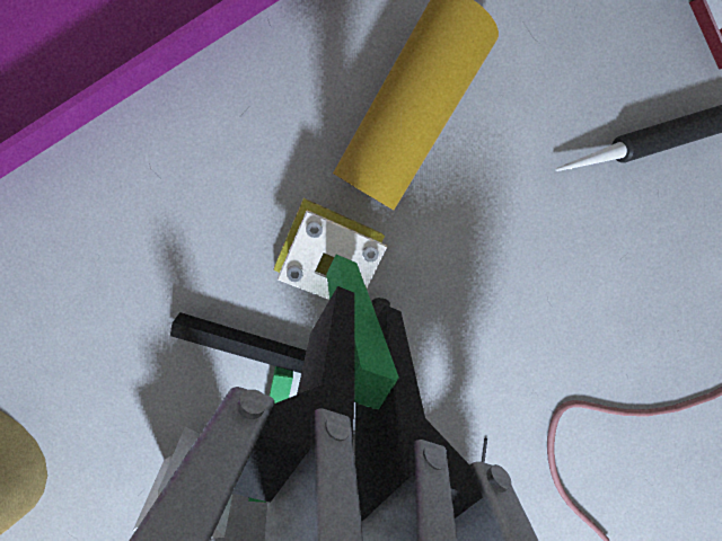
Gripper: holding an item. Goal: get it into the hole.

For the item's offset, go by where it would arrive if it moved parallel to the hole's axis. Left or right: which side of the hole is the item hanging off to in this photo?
right
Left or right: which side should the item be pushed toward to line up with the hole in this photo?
left
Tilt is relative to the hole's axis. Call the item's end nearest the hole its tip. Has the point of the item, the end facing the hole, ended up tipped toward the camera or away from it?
Toward the camera
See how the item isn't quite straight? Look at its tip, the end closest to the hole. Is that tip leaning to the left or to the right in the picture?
Right
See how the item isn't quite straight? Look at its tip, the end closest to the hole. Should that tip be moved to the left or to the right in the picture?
Left
